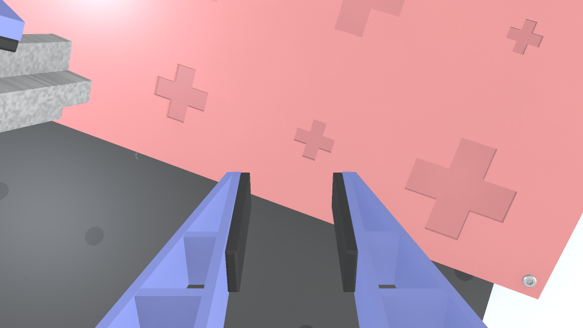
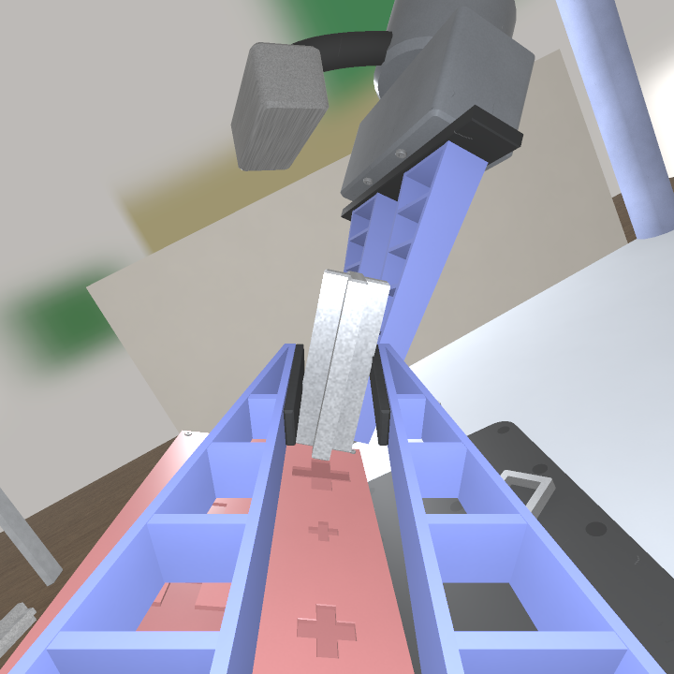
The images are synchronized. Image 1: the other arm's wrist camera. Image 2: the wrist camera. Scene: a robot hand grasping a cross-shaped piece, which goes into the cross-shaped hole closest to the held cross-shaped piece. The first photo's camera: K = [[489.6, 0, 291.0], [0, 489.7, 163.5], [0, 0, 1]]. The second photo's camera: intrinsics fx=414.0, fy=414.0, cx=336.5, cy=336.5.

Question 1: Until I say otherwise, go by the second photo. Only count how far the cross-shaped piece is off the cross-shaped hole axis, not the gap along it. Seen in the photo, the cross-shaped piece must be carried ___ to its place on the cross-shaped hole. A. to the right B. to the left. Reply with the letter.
A
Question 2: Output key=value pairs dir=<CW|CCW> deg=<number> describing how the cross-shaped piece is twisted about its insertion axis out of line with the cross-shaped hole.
dir=CW deg=2
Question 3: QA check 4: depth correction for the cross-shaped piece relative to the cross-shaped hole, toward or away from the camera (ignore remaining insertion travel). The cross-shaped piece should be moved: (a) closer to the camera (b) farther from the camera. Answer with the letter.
b
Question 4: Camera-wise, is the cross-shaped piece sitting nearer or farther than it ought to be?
nearer
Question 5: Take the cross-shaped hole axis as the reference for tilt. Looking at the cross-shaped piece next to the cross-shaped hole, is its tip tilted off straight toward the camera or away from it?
Its tip is tilted off away from the camera.
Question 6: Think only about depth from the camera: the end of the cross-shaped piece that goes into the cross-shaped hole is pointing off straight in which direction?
Away from the camera
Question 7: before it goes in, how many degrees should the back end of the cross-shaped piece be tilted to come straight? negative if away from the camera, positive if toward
-5°
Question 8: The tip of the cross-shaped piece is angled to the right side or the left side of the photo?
It is angled to the left side.
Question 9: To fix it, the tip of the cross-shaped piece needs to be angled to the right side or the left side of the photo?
It needs to be angled to the right side.
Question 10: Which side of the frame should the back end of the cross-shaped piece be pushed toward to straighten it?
Left
